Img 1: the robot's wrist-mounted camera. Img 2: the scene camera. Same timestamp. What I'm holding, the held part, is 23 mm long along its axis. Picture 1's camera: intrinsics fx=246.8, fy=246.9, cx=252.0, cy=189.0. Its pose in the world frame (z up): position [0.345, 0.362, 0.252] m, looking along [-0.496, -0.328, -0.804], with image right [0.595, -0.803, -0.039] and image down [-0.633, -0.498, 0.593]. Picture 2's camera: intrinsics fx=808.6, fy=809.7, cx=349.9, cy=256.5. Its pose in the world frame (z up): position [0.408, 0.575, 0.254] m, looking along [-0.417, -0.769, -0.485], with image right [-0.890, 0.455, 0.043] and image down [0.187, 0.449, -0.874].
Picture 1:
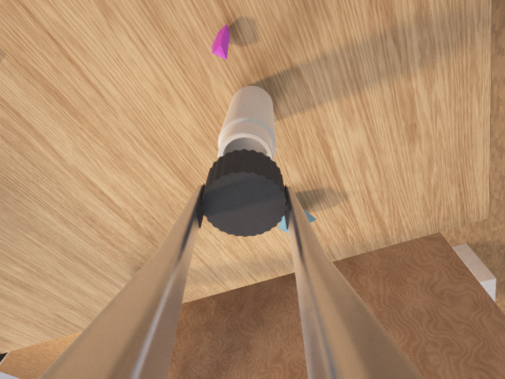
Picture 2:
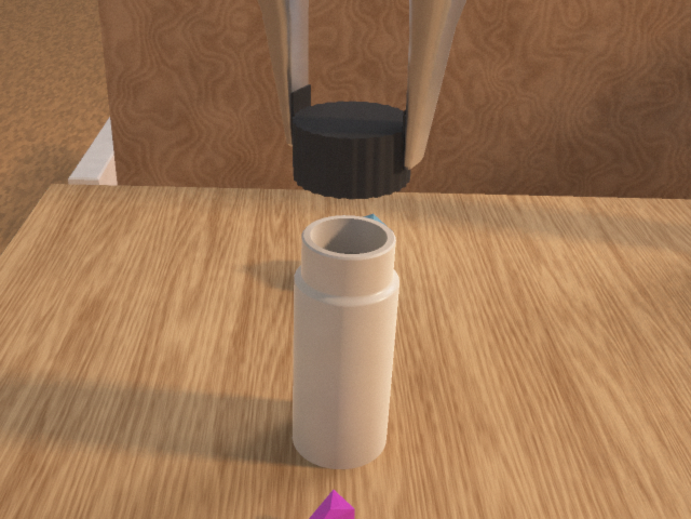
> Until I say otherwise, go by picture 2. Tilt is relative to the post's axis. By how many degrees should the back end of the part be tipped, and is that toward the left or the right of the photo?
2°, toward the right.
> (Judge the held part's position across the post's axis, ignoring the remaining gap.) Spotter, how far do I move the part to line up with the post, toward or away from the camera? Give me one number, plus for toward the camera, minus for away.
+3 mm
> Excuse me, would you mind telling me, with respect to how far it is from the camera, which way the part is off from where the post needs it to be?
Too far from the camera
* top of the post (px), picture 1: [245, 158]
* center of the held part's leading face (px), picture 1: [245, 182]
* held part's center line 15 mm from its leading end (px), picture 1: [244, 198]
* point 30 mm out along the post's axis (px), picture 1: [242, 183]
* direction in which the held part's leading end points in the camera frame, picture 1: [0.00, -0.60, 0.80]
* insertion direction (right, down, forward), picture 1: [0.04, -0.59, 0.80]
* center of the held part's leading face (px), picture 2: [351, 176]
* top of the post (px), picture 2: [348, 235]
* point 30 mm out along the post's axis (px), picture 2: [352, 165]
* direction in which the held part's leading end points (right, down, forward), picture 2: [-0.01, 0.89, 0.46]
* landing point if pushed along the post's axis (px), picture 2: [349, 231]
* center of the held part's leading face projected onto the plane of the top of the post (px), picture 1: [247, 162]
